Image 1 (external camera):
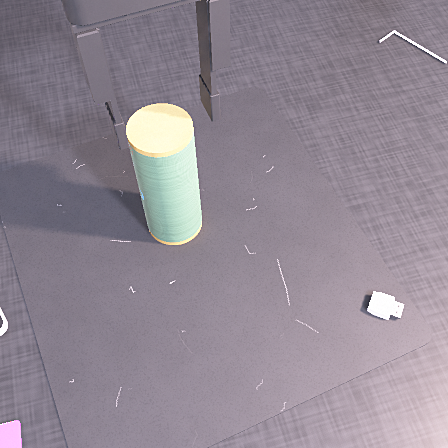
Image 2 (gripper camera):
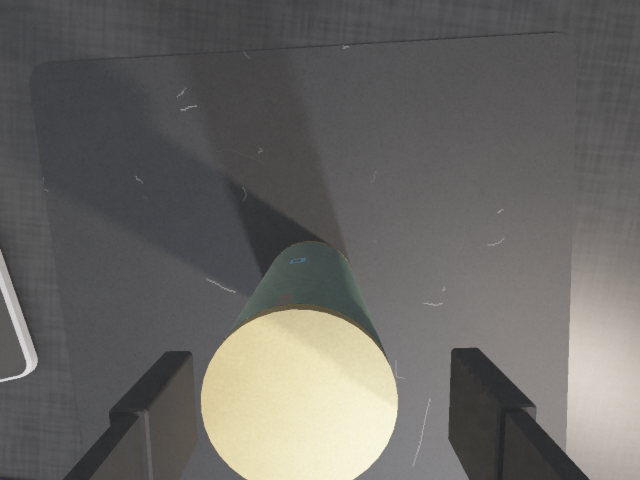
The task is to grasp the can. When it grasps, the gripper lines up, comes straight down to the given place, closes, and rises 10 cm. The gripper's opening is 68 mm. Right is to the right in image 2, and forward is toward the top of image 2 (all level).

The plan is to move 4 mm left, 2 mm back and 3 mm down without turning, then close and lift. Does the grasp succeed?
Yes

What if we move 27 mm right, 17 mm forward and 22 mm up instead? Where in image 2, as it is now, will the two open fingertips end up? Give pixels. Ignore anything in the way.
[290, 376] and [619, 372]

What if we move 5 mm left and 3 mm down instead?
[181, 391] and [426, 388]
